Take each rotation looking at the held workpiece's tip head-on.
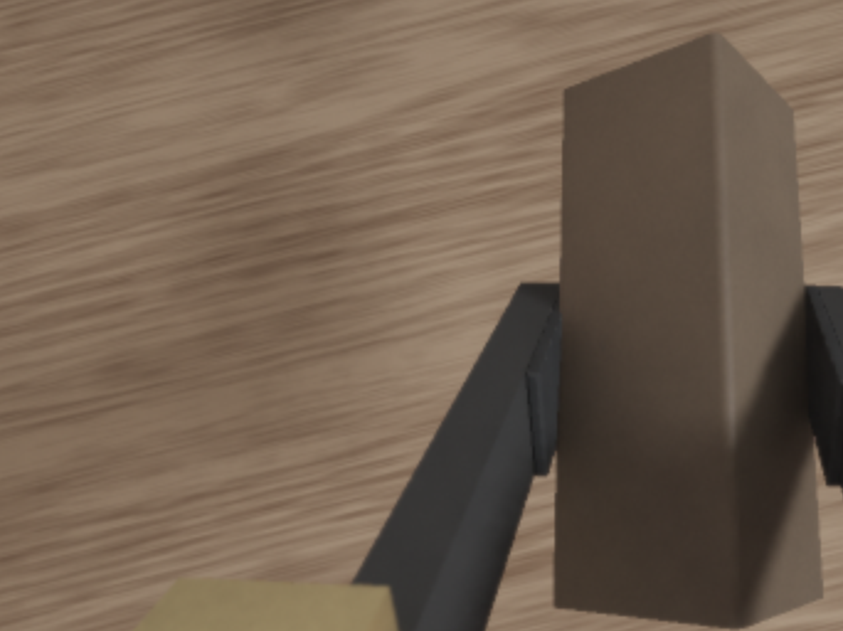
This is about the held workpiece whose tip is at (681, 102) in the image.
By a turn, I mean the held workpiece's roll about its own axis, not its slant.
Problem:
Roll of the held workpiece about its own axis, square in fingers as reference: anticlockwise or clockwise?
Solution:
Clockwise
